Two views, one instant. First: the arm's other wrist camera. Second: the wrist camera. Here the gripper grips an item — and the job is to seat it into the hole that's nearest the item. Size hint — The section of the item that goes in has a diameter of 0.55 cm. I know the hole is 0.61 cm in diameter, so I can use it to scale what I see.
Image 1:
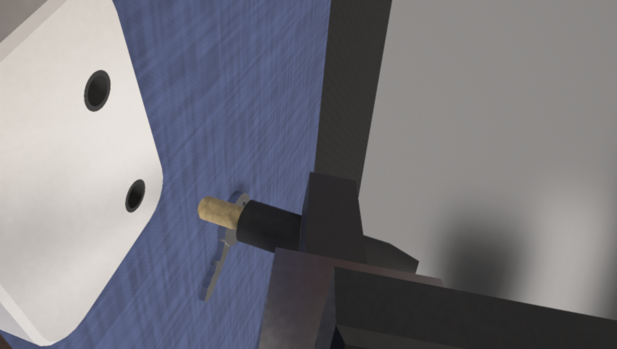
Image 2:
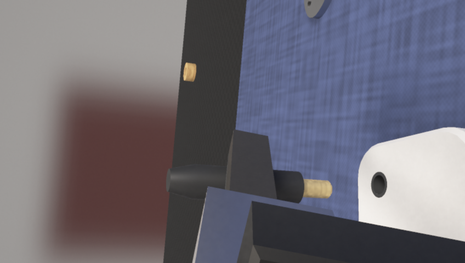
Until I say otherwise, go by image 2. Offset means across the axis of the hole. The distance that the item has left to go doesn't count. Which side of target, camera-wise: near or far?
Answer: Far.
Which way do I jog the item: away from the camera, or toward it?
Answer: toward
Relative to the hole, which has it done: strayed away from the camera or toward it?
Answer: away
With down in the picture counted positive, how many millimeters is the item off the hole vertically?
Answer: 2.5 mm
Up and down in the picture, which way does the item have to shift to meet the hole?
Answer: Up
